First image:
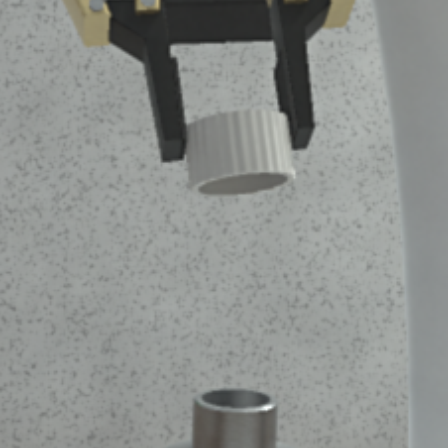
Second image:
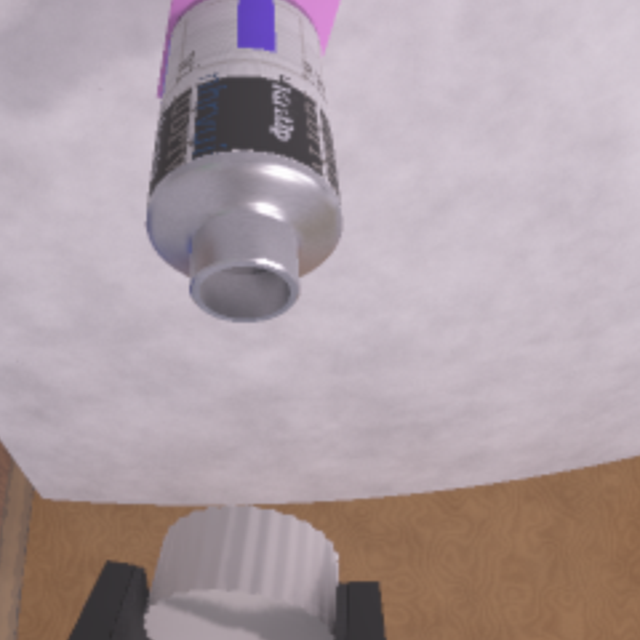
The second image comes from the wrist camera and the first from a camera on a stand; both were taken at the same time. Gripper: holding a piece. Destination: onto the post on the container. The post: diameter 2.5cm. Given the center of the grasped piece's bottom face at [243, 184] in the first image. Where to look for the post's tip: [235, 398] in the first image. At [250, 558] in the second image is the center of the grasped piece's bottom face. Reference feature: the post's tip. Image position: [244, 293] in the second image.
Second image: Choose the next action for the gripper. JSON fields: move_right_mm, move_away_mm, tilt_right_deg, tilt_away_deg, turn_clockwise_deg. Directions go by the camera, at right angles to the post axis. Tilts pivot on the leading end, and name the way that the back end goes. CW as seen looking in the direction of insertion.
{"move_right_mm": 0.1, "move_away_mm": 1.9, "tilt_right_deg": 8, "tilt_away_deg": 20, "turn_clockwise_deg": 0}
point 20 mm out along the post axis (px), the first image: [238, 330]
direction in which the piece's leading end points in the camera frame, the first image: [0.13, 0.96, -0.25]
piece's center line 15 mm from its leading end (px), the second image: [240, 624]
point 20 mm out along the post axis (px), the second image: [245, 368]
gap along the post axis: 0.0626 m
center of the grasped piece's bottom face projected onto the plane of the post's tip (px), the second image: [244, 288]
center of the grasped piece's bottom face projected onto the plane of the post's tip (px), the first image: [235, 396]
